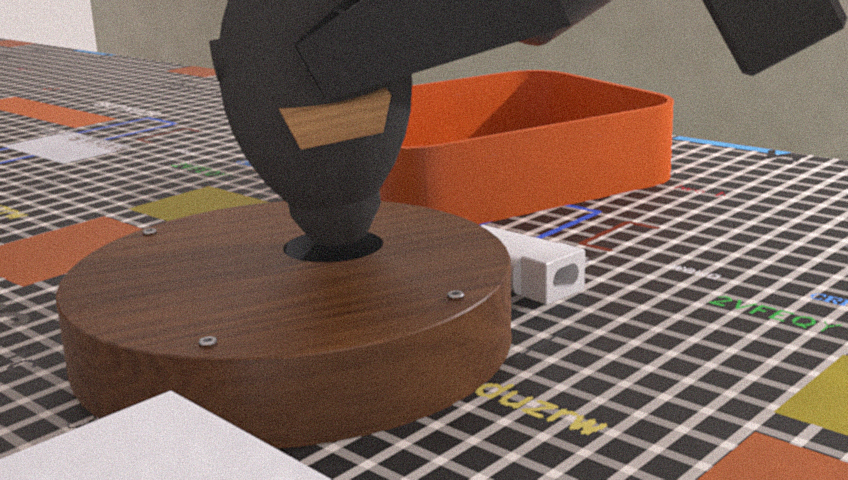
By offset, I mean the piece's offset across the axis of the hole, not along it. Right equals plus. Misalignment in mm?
2 mm
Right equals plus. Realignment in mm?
-2 mm
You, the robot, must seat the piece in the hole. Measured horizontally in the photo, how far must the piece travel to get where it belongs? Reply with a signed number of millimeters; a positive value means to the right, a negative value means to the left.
-2 mm
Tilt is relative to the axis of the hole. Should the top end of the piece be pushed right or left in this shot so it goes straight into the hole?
Right.
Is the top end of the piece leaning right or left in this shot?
Left.
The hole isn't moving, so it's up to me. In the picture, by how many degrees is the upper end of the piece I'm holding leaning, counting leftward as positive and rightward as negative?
4°
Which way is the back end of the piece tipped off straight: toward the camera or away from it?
The back end is tipped toward the camera.
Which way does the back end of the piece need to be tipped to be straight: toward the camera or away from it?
The back end needs to be tipped away from the camera.
